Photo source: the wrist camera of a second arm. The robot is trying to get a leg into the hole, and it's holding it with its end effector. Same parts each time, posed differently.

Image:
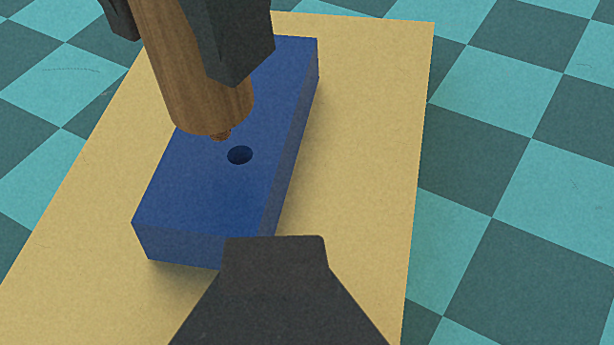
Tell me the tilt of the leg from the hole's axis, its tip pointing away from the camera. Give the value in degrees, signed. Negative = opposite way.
1
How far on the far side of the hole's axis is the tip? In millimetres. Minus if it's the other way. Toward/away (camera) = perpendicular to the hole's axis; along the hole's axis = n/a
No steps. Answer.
-0.1
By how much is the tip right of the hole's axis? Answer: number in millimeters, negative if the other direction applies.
-3.9
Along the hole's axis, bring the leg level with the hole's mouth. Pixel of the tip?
(226, 158)
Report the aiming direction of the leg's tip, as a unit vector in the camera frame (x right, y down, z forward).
[0.09, 0.64, 0.76]

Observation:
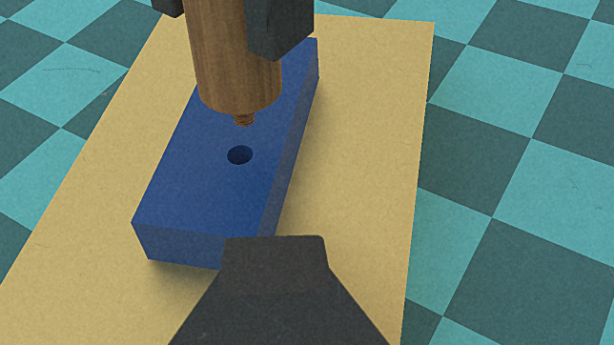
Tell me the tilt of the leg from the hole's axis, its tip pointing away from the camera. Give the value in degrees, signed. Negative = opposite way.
-2
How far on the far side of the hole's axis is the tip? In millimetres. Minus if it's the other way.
3.8
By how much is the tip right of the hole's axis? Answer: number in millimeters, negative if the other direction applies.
3.0
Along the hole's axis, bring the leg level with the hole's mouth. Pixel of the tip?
(248, 143)
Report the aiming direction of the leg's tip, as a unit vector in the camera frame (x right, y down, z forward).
[0.02, 0.70, 0.71]

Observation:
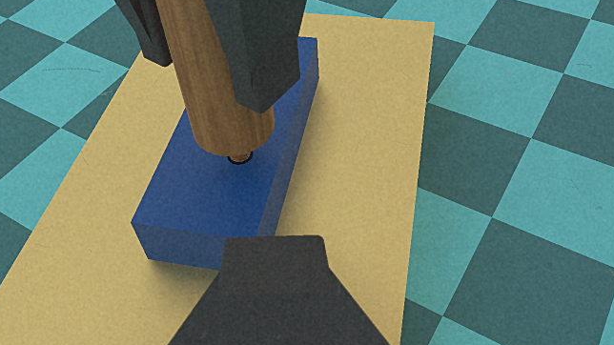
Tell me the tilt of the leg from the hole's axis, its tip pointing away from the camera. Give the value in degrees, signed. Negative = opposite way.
0
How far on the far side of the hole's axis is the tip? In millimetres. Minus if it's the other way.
0.0
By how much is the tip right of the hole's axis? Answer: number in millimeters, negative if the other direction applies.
0.0
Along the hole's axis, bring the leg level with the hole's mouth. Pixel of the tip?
(240, 154)
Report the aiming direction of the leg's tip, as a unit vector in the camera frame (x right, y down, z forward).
[0.07, 0.66, 0.75]

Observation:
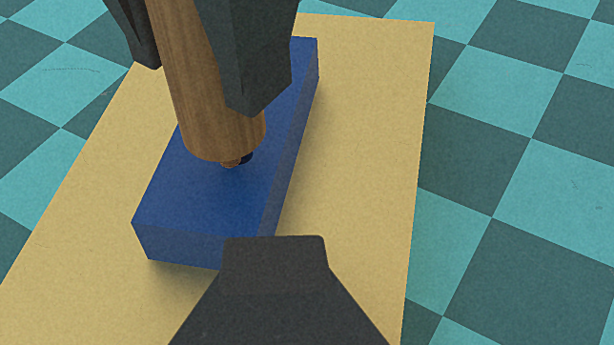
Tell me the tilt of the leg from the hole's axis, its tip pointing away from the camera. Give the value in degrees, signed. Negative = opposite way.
-1
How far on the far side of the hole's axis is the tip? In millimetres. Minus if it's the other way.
-2.6
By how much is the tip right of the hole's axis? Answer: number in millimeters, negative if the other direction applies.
-2.9
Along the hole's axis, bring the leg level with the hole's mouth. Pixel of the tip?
(231, 163)
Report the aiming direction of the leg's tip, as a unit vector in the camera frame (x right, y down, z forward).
[0.05, 0.68, 0.74]

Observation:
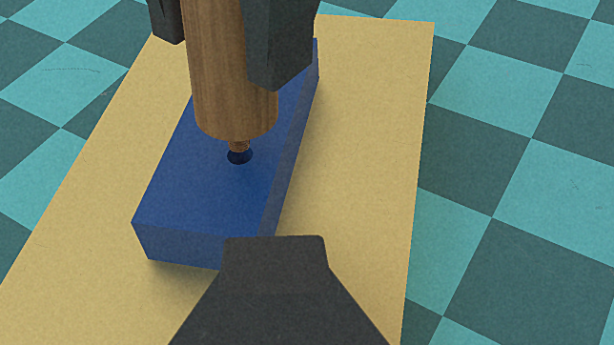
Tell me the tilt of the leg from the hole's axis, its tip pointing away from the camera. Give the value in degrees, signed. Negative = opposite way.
-3
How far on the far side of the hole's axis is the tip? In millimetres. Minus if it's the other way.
0.1
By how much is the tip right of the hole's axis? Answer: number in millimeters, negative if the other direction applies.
0.3
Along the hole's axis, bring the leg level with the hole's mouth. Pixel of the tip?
(240, 154)
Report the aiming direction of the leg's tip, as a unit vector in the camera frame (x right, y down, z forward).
[-0.02, 0.72, 0.69]

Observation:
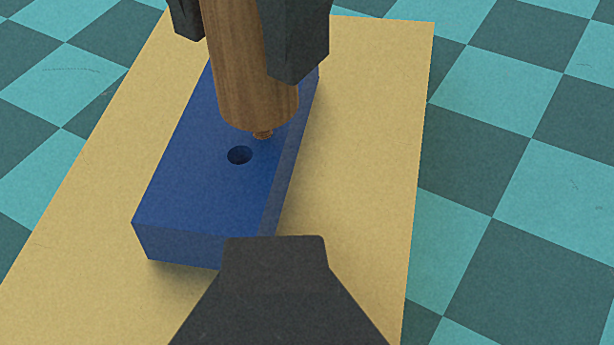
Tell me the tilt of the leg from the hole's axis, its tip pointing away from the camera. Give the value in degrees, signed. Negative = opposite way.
-1
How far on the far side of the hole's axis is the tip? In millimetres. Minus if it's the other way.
5.8
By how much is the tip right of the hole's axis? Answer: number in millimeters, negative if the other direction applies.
7.3
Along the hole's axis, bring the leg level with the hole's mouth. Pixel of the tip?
(263, 135)
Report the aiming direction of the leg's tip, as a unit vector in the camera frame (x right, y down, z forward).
[0.04, 0.67, 0.74]

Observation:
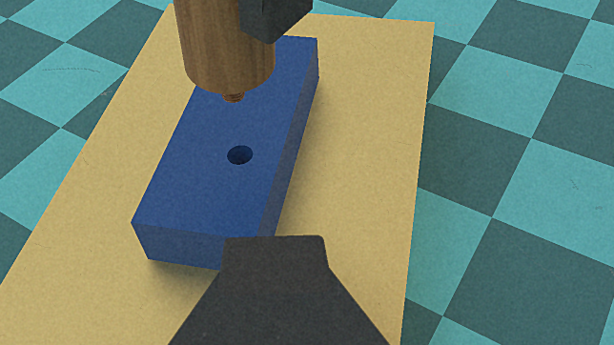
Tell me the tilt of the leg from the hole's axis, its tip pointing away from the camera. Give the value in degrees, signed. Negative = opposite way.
4
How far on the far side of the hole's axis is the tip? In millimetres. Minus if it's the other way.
1.4
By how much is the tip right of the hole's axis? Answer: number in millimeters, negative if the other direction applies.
1.4
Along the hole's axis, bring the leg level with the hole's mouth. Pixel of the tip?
(244, 150)
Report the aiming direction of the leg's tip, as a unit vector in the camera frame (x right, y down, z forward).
[-0.02, 0.62, 0.79]

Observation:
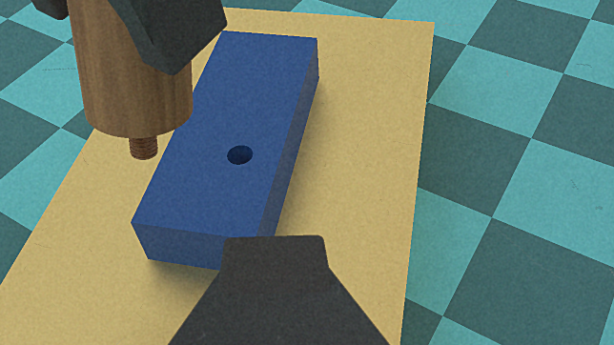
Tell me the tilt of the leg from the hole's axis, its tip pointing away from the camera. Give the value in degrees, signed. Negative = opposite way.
-9
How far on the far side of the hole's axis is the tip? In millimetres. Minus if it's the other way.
-17.7
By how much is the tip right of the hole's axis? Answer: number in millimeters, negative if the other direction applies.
-22.0
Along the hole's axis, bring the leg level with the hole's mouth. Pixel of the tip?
(173, 227)
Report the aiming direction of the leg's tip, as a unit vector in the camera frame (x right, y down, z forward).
[-0.07, 0.80, 0.60]
